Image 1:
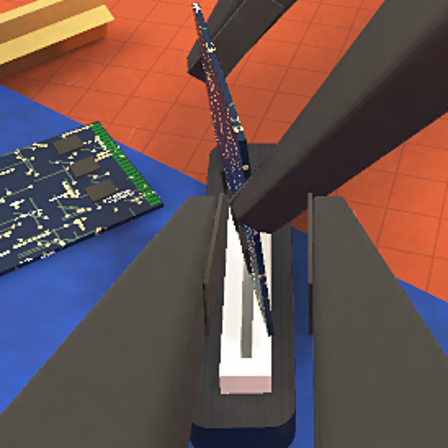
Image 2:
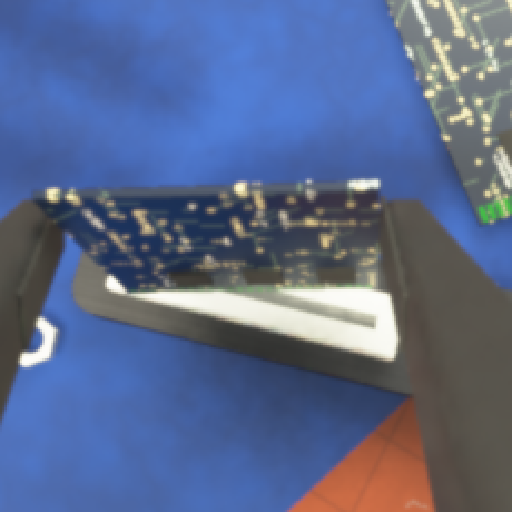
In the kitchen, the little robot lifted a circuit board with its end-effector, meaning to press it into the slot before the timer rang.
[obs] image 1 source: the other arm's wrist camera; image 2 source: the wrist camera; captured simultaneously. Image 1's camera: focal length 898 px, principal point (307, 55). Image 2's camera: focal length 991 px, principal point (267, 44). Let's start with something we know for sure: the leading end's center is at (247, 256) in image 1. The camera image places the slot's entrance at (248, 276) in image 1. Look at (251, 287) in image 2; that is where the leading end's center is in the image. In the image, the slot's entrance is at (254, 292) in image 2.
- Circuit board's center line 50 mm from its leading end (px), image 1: (224, 114)
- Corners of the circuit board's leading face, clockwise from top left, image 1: (224, 191), (230, 190), (273, 333), (267, 335)
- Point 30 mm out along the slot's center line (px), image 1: (245, 192)
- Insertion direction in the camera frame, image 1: [-0.01, 0.84, 0.55]
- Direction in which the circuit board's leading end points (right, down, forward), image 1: [0.06, 0.79, 0.61]
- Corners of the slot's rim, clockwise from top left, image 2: (136, 256), (378, 315), (375, 330), (132, 270)
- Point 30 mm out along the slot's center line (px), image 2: (243, 271)
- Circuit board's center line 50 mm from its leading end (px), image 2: (217, 218)
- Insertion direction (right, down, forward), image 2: [0.05, 0.36, 0.93]
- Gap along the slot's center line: 7 mm
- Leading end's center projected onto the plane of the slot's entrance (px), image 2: (254, 292)
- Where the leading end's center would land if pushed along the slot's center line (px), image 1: (248, 276)
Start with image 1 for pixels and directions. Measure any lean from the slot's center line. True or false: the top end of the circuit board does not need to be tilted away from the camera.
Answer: False
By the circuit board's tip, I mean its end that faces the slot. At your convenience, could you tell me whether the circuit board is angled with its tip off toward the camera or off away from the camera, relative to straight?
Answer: Away
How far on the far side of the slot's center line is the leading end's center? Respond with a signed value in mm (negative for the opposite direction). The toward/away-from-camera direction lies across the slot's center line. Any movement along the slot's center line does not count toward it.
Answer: 0
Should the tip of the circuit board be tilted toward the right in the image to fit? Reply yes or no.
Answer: no
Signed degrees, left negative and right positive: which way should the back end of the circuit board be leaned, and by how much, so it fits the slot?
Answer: +5°
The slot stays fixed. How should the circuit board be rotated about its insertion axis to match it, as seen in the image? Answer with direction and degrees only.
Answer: clockwise 14 degrees
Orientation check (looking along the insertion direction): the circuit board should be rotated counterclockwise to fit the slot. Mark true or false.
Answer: False
